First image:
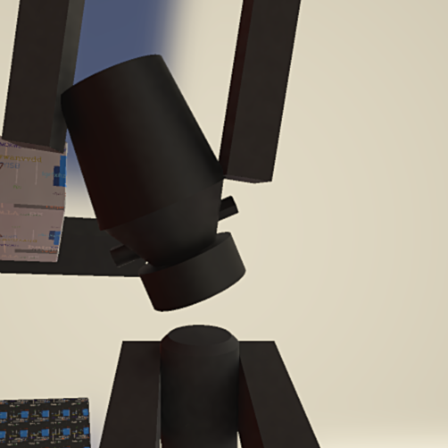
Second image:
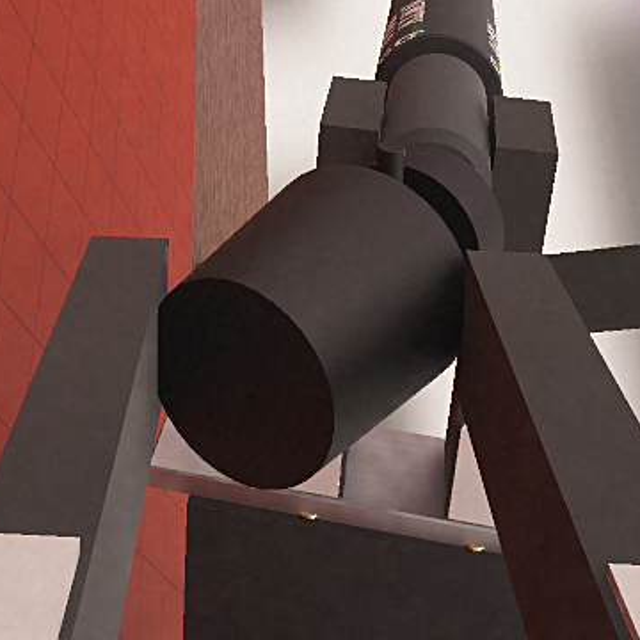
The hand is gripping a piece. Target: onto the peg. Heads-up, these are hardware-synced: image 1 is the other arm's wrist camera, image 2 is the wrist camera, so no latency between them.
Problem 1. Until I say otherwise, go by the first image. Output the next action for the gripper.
Tilt the piece's tail end 22.9 degrees to the right, pivoting on its leading end. Then guide it straight on.
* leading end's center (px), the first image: (199, 289)
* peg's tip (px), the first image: (199, 334)
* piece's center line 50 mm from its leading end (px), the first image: (121, 104)
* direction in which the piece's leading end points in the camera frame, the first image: [0.39, 0.91, 0.12]
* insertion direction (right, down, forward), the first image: [0.00, 0.99, 0.14]
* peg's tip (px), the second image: (431, 186)
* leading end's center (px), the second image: (429, 219)
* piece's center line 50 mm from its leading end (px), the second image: (265, 359)
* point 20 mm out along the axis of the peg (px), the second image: (428, 241)
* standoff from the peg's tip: 12 mm
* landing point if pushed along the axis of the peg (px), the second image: (431, 187)
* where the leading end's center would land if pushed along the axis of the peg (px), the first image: (199, 334)
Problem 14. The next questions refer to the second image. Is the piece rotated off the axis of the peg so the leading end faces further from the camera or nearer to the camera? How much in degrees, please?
further, 2.2 degrees
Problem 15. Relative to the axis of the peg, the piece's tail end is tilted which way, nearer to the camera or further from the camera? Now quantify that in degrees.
nearer, 2.2 degrees
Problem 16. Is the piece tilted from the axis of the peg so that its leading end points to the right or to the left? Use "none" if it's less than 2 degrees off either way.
right
